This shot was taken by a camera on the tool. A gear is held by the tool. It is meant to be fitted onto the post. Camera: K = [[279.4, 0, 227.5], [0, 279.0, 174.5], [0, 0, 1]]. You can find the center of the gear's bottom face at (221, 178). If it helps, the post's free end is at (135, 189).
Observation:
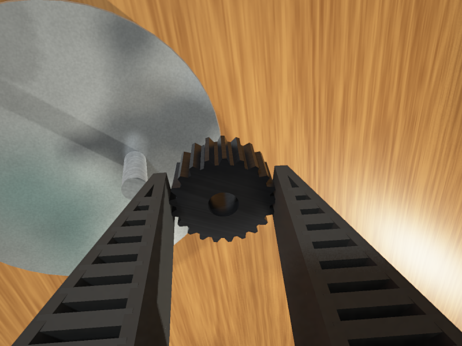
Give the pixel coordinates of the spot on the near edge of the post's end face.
(130, 178)

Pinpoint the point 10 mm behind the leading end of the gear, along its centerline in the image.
(223, 198)

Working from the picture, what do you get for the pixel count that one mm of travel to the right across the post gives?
3.4

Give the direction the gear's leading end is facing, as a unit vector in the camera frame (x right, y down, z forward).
[-0.06, -0.55, 0.83]

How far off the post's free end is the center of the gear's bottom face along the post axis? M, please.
0.0076 m

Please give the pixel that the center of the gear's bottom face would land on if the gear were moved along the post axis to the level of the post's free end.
(215, 168)

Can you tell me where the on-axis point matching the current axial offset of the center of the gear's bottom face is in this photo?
(134, 201)

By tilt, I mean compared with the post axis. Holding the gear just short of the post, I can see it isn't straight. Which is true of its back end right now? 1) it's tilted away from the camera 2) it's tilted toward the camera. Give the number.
1

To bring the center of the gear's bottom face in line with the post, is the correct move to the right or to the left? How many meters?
Left, 0.0262 m

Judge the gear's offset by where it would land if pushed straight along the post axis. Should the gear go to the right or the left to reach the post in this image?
The left

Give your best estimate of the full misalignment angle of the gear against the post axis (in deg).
16°
